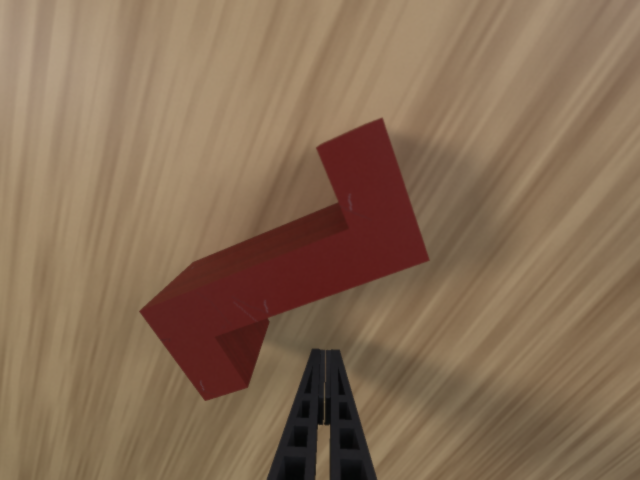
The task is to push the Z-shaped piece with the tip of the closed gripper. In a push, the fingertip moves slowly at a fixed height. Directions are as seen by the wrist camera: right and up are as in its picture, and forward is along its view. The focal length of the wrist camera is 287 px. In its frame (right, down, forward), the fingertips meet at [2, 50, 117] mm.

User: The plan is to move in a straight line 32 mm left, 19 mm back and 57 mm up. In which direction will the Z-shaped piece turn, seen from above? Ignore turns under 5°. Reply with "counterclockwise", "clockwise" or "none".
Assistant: clockwise

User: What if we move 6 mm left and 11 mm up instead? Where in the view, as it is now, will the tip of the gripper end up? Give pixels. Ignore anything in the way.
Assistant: [311, 335]

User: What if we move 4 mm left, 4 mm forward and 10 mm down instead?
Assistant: [316, 381]
